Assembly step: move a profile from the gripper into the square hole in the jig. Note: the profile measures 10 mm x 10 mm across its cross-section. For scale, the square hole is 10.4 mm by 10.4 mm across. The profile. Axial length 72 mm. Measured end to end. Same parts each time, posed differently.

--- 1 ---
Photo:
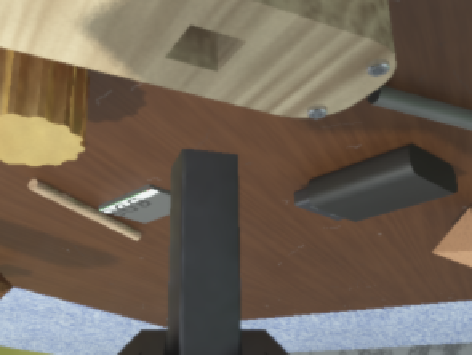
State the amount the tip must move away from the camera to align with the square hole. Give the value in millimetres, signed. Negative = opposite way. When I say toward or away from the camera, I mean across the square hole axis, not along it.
-10.2
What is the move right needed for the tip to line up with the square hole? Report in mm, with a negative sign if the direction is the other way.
0.4
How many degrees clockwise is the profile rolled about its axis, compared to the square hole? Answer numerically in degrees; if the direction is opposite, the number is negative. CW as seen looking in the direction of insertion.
-12
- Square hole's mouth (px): (204, 49)
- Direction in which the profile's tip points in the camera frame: [0.00, -0.95, 0.32]

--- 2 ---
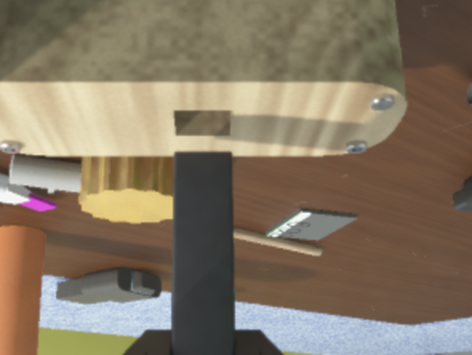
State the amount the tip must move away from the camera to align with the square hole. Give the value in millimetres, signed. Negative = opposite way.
0.0
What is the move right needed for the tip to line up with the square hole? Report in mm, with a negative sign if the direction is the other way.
0.0
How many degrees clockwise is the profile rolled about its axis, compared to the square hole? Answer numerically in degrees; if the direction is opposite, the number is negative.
0
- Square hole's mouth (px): (203, 123)
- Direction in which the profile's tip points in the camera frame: [0.00, -0.94, 0.33]

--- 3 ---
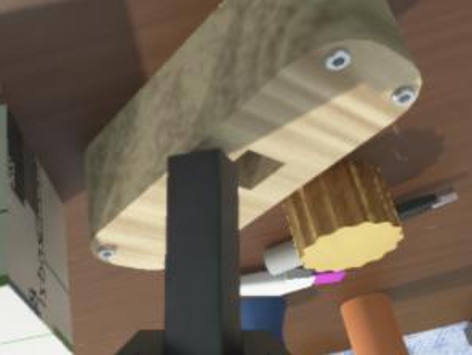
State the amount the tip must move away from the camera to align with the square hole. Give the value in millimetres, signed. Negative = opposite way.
10.4
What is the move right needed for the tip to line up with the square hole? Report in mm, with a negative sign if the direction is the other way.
7.9
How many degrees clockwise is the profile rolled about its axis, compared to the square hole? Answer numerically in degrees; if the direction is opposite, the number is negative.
27
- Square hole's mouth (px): (249, 171)
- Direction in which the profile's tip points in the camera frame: [0.00, -0.94, 0.33]

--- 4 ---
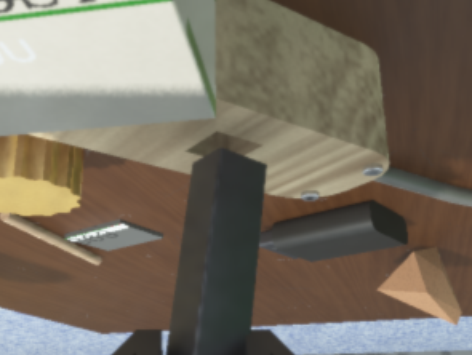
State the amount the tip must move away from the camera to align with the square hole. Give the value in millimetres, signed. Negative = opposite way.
3.2
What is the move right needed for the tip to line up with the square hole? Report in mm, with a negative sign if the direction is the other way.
-1.0
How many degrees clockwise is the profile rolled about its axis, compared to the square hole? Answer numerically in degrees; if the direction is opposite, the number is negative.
-3
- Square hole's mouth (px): (223, 148)
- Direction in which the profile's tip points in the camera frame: [0.12, -0.93, 0.33]

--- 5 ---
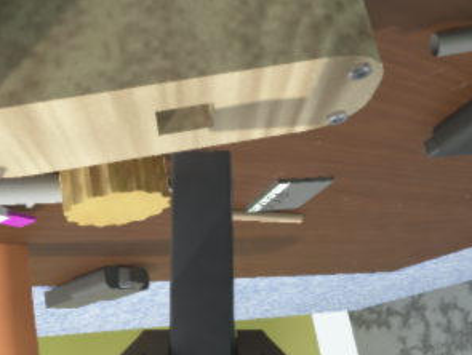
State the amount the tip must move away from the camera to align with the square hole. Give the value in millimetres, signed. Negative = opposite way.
-0.8
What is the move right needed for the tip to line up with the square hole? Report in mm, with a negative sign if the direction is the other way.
-1.7
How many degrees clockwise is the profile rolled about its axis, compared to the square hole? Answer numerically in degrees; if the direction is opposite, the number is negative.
-4
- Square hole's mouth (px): (185, 119)
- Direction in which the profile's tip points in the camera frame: [0.00, -0.94, 0.33]

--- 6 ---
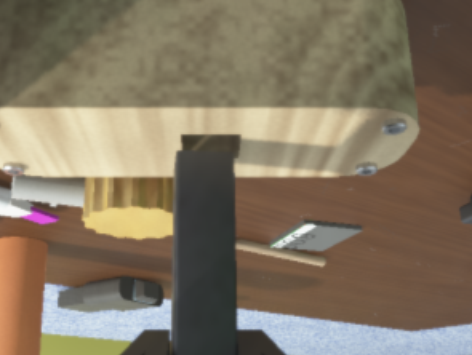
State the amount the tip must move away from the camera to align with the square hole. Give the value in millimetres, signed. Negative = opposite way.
-0.6
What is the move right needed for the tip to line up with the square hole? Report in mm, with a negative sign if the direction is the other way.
1.4
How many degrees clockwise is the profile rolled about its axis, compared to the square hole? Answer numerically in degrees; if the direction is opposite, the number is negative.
5
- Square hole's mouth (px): (210, 146)
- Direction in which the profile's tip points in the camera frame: [0.00, -0.94, 0.33]

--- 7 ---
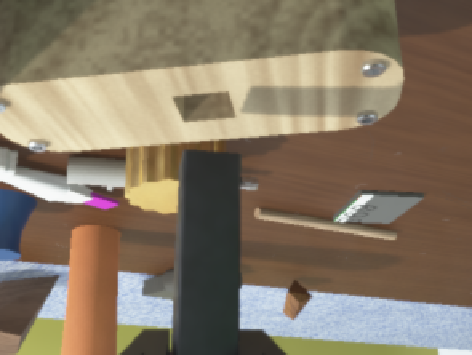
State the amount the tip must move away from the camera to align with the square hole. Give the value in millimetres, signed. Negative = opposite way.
2.4
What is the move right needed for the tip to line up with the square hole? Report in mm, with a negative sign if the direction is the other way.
-0.7
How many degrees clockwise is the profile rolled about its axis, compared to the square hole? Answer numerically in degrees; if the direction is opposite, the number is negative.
18
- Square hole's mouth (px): (205, 107)
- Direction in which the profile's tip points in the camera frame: [0.03, -0.95, 0.32]

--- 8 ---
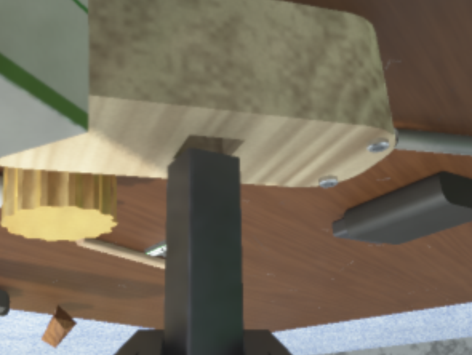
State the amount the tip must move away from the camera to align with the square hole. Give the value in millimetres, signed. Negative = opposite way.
1.1
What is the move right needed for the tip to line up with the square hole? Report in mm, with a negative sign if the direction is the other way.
1.0
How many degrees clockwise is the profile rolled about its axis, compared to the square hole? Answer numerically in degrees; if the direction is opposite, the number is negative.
8
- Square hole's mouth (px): (207, 149)
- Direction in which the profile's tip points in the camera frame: [0.00, -0.94, 0.33]
